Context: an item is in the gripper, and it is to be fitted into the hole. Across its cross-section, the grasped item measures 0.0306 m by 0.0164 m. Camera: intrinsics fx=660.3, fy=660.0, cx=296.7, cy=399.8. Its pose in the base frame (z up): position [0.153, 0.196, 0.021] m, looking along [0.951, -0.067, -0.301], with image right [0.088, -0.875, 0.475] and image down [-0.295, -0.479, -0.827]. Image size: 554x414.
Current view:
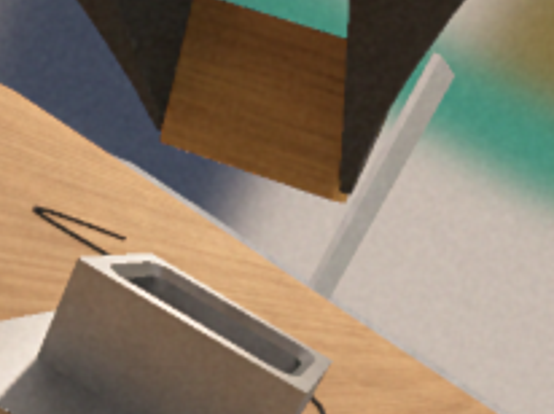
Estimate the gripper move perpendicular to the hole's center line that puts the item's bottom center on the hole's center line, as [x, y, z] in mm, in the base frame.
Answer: [-0.7, -5.2, 0.0]

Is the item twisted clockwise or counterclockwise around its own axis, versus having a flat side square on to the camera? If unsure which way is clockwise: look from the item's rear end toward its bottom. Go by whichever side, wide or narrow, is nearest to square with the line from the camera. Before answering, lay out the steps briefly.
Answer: Across its bottom, its midline runs from [175, 146] to [340, 202]
Square to the camera, that would run from [169, 144] to [340, 202]
So it's rolled about 16° clockwise
Answer: clockwise

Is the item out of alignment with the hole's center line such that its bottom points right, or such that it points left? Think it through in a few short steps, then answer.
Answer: Bottom at [256, 174]
20 mm back along its center line: [292, 49]
If it were straight, that would be at [312, 59]
The difference has a component of 23.2 px left
At about 6.35 px/mm, that's 23.2 / 6.35 = 3.7 mm
Its rear end leans asin(3.7 / 20) = 11° that way, so its bottom points right
Answer: right

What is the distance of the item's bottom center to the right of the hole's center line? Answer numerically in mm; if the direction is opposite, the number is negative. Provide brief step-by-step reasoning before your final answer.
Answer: Bottom at [256, 174], hole at [219, 314]
Gap along the axis ≈ 24.8 mm
Pushed straight in, it lands at [194, 300]
Its miss has a component of 28.3 px left
Scale that way ≈ 5.58 px/mm
Offset = 28.3 / 5.58 = 5.1 mm
Answer: -5.1

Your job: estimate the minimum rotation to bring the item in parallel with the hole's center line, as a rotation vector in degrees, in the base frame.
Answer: [11, 0, 0]

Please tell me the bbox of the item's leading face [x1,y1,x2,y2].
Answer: [156, 140, 347, 204]

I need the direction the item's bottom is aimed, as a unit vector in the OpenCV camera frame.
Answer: [-0.31, 0.90, 0.31]

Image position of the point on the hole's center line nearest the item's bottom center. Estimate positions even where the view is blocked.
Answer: [282, 189]
